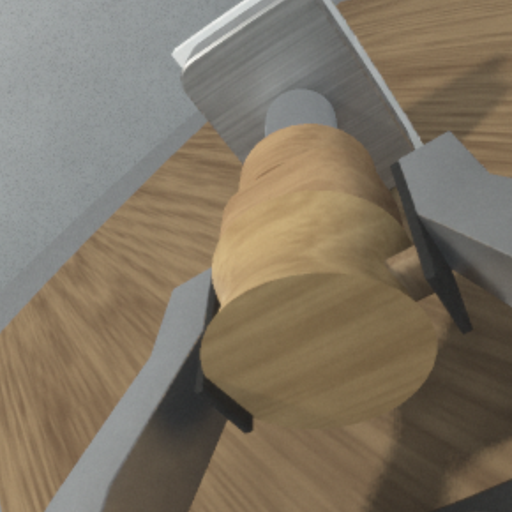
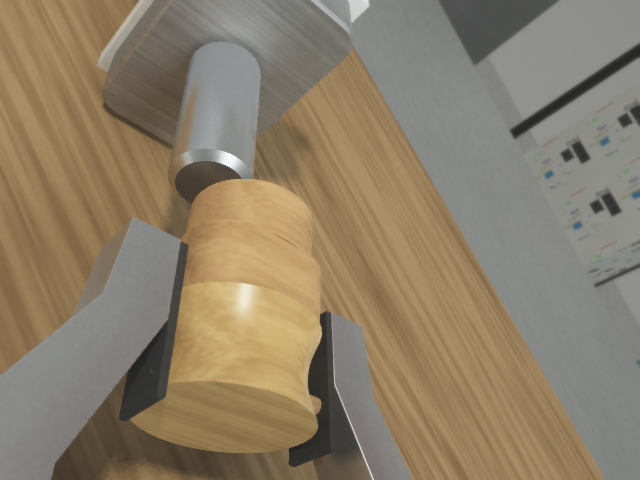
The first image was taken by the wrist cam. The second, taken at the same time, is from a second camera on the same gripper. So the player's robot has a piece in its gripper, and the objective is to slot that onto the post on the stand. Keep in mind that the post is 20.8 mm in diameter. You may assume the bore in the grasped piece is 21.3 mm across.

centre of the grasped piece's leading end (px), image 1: (308, 184)
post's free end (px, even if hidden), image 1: (305, 199)
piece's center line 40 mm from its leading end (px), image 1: (317, 328)
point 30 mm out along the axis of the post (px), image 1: (309, 280)
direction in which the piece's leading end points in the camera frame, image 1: [-0.02, -0.60, 0.80]
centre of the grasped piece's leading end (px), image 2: (252, 220)
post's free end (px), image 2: (210, 186)
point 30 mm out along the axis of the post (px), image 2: (196, 288)
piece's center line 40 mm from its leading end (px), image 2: (228, 386)
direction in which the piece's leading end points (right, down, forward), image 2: [0.04, -0.79, 0.62]
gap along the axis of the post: 13.3 mm
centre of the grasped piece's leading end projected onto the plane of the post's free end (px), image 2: (255, 178)
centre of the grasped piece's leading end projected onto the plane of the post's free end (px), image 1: (306, 155)
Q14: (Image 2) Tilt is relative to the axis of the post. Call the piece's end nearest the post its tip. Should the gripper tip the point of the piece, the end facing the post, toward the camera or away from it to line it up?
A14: Away from it
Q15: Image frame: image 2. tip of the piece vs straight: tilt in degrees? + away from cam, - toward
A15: -2°
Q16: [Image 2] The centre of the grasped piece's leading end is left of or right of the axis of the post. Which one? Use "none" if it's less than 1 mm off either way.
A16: right
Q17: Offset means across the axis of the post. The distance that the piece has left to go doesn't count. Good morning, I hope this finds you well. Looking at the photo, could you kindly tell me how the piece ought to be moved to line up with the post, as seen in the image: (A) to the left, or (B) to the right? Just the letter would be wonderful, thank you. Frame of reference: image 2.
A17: A
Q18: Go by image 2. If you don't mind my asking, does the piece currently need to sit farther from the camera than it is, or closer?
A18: farther
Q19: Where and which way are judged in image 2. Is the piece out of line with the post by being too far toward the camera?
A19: Yes
